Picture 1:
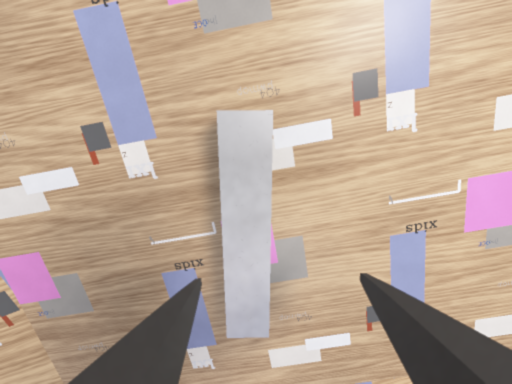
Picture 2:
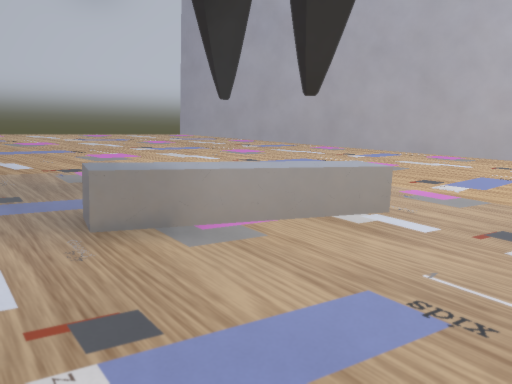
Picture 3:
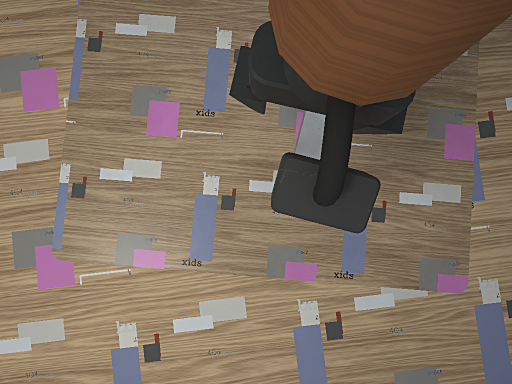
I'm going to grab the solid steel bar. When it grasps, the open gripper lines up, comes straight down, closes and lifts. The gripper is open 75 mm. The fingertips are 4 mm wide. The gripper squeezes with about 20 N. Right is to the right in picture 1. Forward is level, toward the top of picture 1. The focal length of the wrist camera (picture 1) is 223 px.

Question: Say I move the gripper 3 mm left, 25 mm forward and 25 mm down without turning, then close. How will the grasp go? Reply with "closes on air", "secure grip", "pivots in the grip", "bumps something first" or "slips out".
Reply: closes on air

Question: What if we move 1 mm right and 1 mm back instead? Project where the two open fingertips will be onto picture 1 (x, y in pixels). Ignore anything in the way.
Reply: (204, 282) and (362, 277)

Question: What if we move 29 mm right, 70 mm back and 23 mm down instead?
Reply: (260, 350) and (374, 346)
